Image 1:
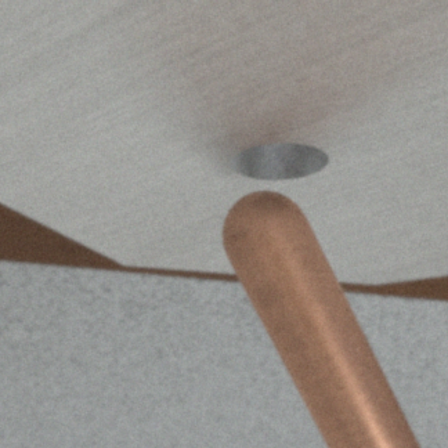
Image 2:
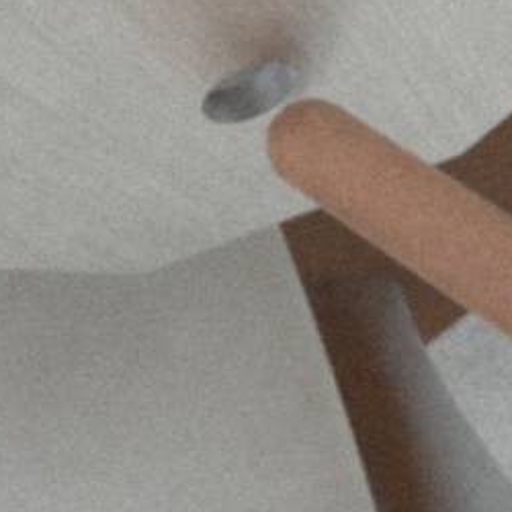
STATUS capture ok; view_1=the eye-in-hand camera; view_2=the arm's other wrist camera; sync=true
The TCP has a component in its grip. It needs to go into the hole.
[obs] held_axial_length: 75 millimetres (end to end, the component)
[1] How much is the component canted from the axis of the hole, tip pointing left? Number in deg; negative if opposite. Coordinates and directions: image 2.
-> 23
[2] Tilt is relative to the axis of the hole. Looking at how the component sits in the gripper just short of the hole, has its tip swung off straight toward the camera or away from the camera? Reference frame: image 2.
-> Its tip has swung 15° away from the camera.
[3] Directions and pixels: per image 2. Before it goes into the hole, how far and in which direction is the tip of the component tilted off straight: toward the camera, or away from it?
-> 15° away from the camera
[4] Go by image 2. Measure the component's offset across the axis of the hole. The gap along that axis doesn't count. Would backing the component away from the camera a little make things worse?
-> Yes
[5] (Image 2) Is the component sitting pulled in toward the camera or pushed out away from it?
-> Pushed out away from the camera, 4.5 mm.
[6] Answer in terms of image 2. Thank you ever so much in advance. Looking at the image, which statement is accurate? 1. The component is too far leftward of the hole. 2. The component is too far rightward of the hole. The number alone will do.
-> 2
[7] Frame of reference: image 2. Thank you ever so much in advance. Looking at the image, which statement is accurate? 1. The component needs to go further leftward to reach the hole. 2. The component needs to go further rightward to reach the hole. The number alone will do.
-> 1
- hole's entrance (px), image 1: (280, 162)
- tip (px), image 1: (245, 196)
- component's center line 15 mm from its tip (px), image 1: (323, 347)
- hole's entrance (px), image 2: (249, 93)
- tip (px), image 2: (282, 124)
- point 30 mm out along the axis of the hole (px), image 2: (403, 398)
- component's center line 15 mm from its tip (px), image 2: (403, 204)
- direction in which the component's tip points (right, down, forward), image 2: [-0.77, -0.49, 0.42]
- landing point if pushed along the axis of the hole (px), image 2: (275, 110)
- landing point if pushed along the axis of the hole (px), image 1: (244, 178)
